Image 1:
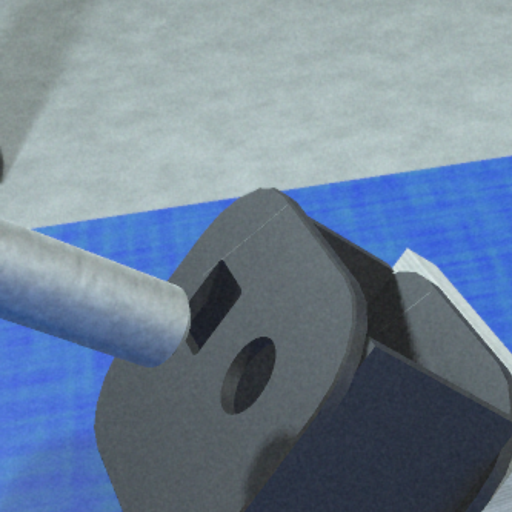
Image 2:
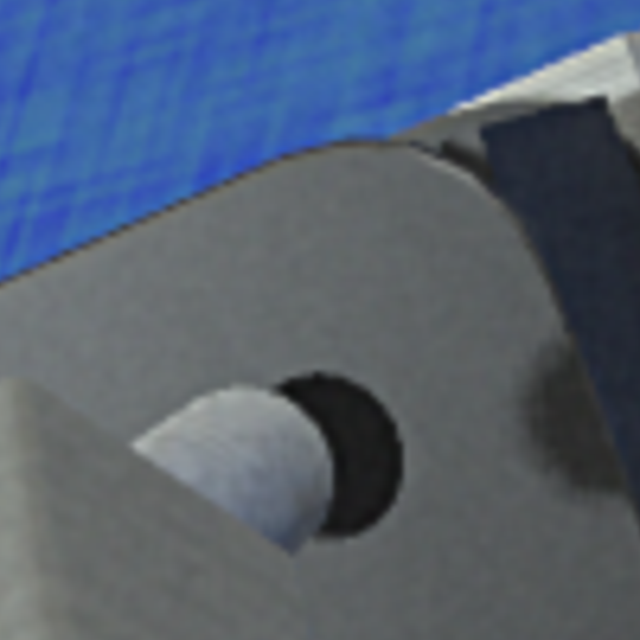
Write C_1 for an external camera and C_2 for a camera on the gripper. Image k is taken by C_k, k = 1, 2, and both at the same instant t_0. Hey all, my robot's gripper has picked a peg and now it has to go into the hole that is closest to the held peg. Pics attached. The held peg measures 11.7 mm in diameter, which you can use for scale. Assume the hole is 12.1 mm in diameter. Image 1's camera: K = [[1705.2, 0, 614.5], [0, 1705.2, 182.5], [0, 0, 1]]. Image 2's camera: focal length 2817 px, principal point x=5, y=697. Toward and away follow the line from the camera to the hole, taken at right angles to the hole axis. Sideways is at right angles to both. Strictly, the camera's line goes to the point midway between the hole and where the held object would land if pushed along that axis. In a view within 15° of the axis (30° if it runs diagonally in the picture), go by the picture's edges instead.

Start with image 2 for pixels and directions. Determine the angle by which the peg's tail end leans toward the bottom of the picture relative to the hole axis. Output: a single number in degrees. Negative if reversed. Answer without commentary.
+4.3
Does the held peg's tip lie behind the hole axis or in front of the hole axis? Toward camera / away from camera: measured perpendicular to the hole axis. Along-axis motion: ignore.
In front
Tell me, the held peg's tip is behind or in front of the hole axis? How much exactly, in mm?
In front, 2 mm
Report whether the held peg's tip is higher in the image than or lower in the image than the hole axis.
Higher
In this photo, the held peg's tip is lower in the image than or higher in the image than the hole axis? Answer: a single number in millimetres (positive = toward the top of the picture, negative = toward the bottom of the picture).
+1
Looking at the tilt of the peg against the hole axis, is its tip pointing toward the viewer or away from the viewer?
Away
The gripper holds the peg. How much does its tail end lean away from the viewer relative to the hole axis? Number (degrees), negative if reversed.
-8.9
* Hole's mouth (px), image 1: x=247, y=375
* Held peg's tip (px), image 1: x=171, y=330
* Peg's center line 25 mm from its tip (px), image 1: x=13, y=273
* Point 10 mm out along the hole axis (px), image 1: x=191, y=346
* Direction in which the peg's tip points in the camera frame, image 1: [0.62, 0.35, 0.71]
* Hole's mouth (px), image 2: x=323, y=457
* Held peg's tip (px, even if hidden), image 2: x=252, y=470
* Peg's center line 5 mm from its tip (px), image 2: x=233, y=486
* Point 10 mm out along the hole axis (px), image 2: x=265, y=485
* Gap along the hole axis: 15 mm
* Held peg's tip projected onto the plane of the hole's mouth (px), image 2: x=340, y=429
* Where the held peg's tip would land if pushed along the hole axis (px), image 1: x=257, y=374
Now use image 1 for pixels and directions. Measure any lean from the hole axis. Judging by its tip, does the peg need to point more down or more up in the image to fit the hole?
down
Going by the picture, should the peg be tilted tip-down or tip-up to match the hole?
tip-down
